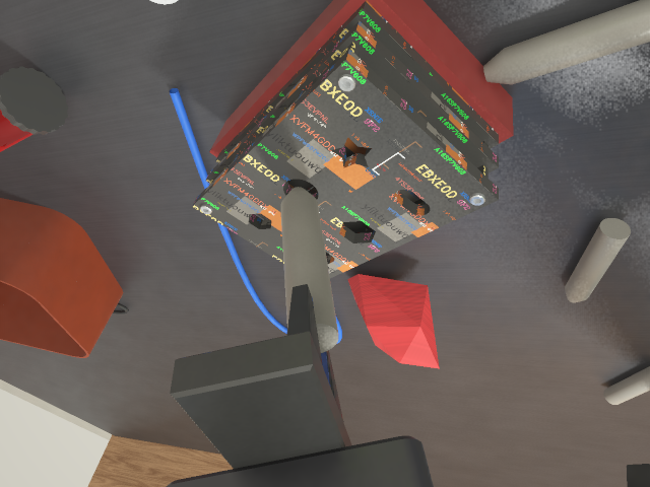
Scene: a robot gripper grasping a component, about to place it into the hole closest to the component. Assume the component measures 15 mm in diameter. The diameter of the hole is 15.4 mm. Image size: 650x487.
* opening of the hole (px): (300, 192)
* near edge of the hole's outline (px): (304, 180)
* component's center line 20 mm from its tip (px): (301, 224)
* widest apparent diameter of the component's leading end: 17 px
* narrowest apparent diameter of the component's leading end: 14 px
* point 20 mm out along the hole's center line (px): (288, 228)
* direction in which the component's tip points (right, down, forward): [-0.11, -0.67, 0.74]
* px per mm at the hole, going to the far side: 1.5
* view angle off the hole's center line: 49.5 degrees
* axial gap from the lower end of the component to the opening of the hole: 4.5 mm
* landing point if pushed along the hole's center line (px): (300, 186)

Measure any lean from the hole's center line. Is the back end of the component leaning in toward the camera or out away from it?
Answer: toward

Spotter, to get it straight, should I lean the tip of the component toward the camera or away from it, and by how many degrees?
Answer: Toward the camera, 16.5°

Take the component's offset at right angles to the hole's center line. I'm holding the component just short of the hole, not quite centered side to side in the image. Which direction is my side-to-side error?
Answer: Leftward.

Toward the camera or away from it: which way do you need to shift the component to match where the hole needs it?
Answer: Away
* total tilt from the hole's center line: 21.8 degrees
